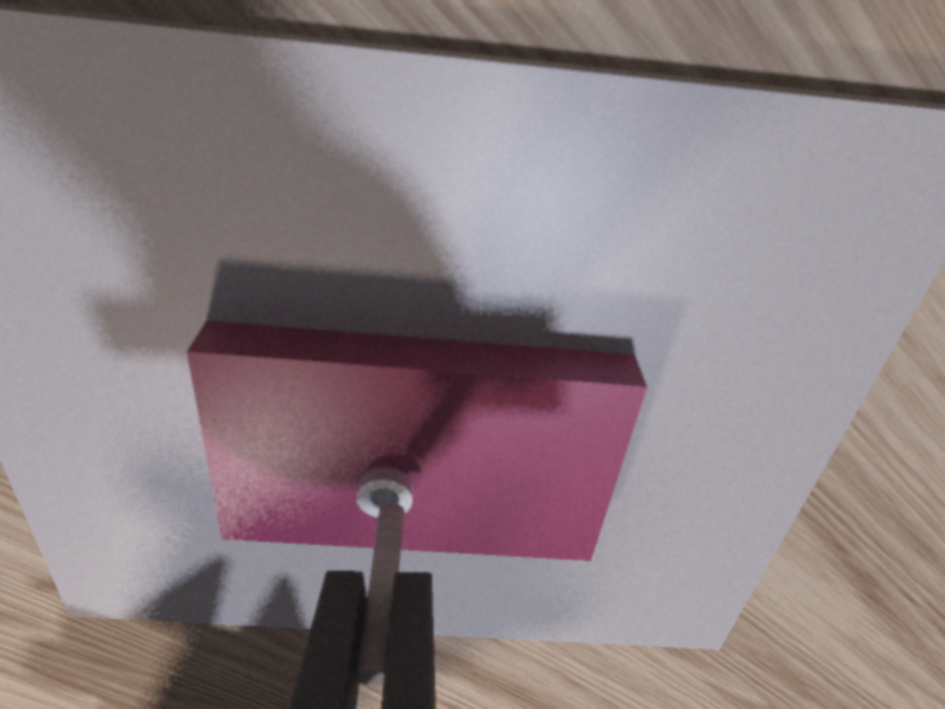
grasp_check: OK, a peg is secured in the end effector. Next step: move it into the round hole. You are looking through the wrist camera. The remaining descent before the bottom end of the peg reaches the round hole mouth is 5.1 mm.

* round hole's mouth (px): [384, 499]
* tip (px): [391, 510]
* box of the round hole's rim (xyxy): [369, 489, 399, 509]
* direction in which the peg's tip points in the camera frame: [0.00, -0.65, 0.76]
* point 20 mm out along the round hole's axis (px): [374, 571]
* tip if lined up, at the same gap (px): [382, 516]
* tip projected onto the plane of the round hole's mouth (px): [394, 493]
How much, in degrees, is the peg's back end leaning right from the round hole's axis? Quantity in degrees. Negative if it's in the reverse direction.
0
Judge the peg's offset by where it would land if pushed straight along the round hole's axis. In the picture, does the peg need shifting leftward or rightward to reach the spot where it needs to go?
It needs shifting leftward.
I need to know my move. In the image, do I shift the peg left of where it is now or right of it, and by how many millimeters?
Left of it, 2 mm
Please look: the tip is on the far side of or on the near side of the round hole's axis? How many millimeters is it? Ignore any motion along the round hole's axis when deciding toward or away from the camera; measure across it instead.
2 mm to the near side
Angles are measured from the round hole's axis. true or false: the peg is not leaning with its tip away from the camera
true
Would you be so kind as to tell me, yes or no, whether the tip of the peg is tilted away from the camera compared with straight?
No
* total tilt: 5 degrees
